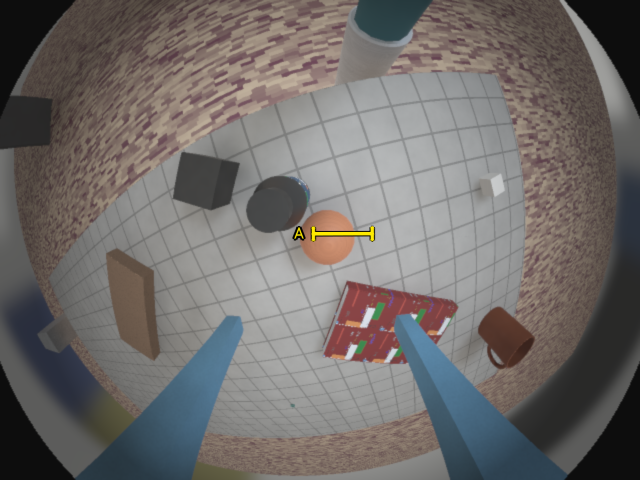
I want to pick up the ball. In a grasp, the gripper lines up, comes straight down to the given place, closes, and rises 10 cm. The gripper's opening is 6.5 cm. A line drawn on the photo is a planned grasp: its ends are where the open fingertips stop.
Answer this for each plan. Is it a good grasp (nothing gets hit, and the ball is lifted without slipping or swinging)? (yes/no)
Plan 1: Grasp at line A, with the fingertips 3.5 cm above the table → no
